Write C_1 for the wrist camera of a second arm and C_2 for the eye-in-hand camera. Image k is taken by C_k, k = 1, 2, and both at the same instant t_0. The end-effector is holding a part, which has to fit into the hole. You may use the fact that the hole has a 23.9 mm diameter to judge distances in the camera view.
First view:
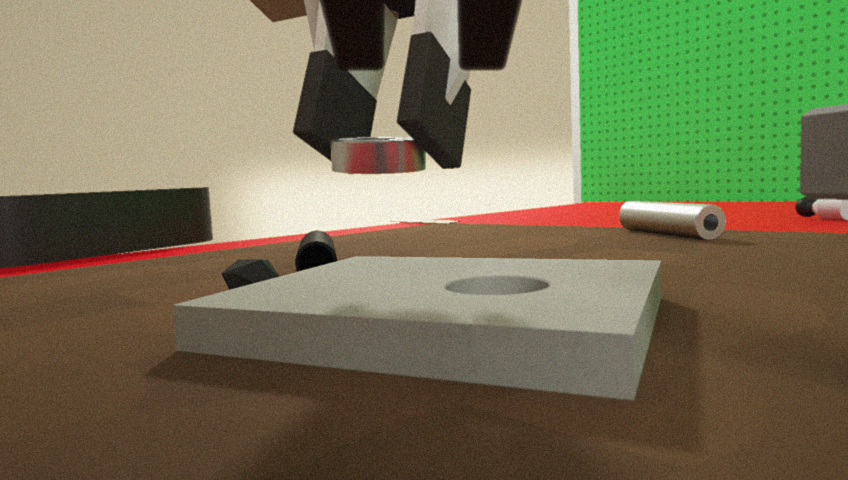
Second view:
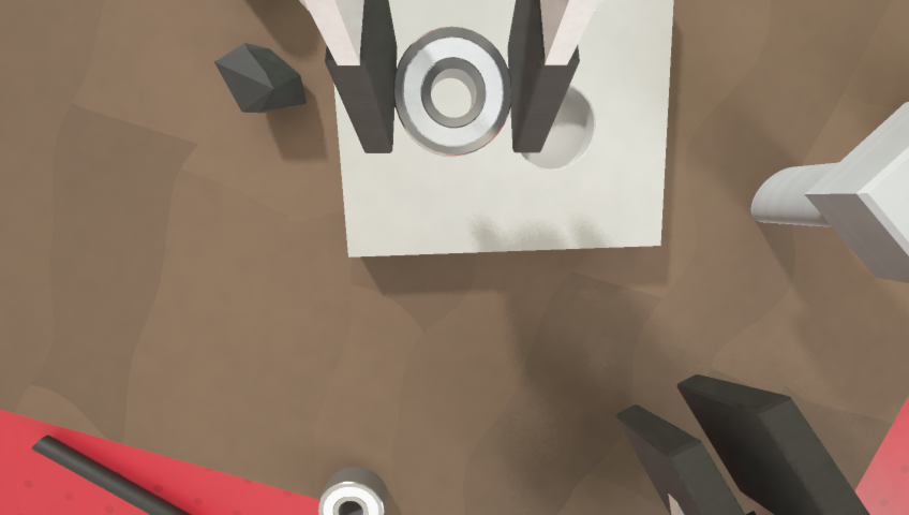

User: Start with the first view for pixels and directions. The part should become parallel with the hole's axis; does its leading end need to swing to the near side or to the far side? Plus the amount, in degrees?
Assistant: 6° to the near side

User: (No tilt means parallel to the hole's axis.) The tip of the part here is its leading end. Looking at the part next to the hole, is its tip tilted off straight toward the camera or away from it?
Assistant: Its tip is tilted off away from the camera.

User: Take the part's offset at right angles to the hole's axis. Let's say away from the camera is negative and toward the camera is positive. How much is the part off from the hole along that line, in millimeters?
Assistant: -13.0 mm

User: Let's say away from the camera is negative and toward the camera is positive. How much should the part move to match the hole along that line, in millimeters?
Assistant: +13.0 mm

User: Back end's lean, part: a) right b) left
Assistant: a

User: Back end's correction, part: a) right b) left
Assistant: b

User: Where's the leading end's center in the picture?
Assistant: [379, 169]

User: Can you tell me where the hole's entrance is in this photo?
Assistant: [496, 284]

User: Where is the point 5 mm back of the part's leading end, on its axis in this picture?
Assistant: [378, 149]

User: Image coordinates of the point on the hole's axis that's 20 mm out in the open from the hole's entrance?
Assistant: [493, 197]

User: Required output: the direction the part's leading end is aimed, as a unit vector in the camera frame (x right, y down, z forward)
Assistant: [0.01, 0.98, 0.21]

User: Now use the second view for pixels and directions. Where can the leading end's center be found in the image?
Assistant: [450, 100]

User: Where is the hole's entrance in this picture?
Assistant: [553, 126]

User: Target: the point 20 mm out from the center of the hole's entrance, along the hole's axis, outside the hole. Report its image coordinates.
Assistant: [576, 109]

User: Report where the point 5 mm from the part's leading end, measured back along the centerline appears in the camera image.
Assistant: [452, 95]

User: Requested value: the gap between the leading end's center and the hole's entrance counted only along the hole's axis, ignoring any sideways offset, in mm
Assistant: 27.8

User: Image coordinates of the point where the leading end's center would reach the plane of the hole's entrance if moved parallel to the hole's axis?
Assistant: [451, 126]

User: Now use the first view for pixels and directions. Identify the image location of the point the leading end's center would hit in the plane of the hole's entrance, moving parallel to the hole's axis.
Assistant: [385, 279]
